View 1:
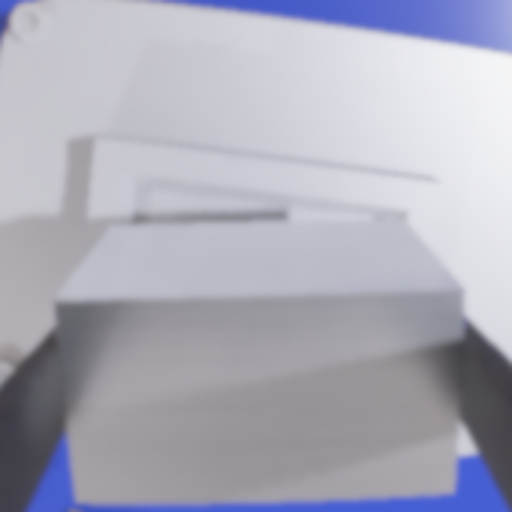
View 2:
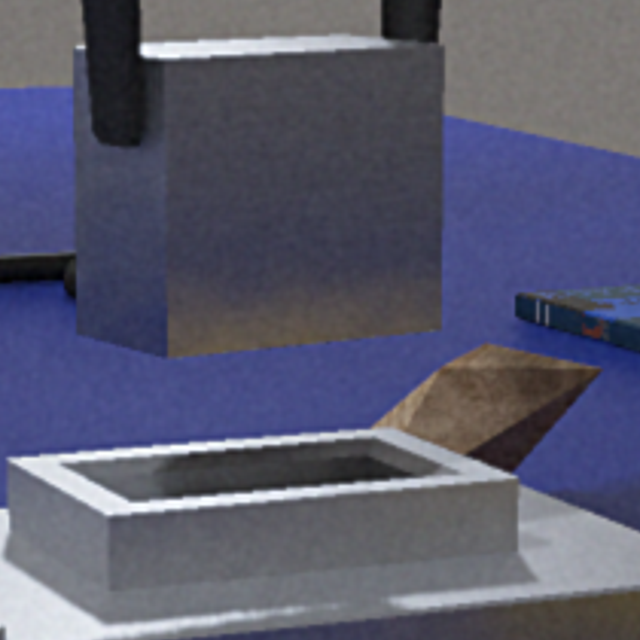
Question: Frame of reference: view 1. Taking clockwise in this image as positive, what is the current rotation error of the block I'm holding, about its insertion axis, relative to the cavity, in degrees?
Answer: -9°
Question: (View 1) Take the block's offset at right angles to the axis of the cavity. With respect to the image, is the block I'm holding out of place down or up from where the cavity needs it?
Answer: up
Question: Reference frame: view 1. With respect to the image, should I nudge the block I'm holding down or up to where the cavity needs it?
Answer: down
